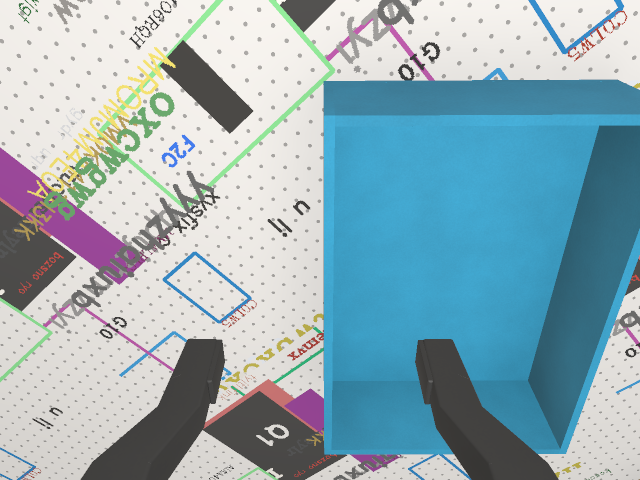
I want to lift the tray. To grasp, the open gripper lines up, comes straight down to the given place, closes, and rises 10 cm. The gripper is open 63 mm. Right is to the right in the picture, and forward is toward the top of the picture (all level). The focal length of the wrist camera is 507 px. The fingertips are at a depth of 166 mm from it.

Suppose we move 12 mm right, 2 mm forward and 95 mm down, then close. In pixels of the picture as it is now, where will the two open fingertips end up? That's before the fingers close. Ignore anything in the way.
[280, 211] and [410, 211]

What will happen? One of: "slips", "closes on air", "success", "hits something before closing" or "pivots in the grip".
success

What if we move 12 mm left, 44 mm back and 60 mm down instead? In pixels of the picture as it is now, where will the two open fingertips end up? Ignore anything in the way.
[229, 332] and [362, 333]

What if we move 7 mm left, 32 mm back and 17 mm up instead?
[202, 457] and [393, 458]

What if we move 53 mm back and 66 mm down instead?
[256, 339] and [384, 339]
